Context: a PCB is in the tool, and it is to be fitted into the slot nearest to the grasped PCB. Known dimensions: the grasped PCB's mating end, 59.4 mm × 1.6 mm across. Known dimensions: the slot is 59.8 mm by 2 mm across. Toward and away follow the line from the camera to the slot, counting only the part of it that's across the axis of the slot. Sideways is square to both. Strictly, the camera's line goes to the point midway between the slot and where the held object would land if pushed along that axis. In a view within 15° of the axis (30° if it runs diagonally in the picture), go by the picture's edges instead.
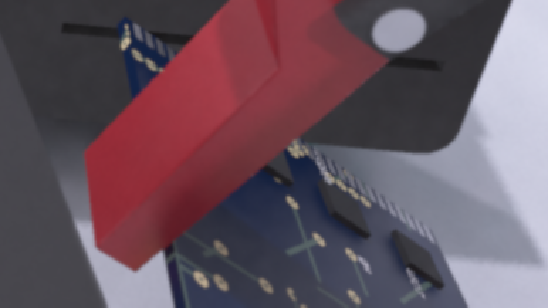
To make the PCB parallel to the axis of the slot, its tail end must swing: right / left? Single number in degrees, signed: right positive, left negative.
-1
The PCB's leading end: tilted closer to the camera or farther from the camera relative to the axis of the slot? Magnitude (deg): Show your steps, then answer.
If it were straight, the PCB would be seen about 41° from end-on
It's seen about 39° from end-on
Its tail end leans 41 - 39 = 2° closer to the camera, so its leading end points farther from the camera
=> Farther, 2 deg
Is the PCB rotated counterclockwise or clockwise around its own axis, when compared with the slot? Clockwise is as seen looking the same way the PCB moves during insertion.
Clockwise
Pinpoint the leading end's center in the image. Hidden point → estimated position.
(280, 130)
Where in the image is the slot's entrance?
(253, 47)
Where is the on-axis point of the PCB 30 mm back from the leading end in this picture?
(335, 282)
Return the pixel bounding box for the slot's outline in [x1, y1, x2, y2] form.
[64, 22, 441, 71]
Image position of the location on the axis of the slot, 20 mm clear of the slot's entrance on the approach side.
(281, 130)
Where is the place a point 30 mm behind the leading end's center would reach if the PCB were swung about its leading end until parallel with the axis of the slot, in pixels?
(333, 290)
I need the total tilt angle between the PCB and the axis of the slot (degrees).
3 deg
